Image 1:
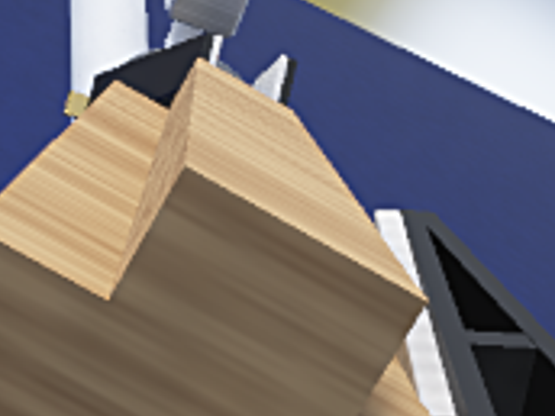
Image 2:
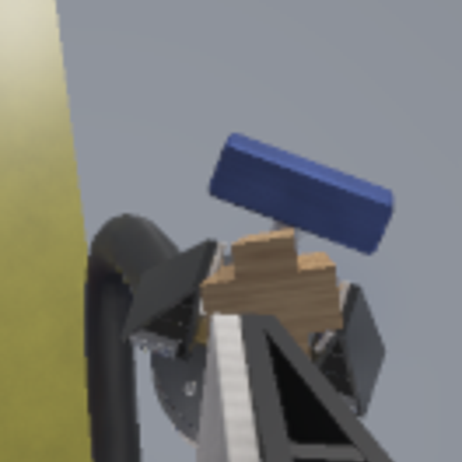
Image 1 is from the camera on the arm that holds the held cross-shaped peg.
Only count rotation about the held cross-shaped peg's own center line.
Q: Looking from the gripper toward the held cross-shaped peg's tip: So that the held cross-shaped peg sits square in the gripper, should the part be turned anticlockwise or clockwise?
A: anticlockwise

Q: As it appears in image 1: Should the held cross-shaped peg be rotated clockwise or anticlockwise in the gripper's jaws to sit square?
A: anticlockwise

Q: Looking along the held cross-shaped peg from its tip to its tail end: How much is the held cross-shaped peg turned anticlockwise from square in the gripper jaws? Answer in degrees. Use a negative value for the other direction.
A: 26.0

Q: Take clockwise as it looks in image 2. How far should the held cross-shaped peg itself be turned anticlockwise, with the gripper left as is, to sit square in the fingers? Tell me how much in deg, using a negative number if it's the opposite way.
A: -26.0
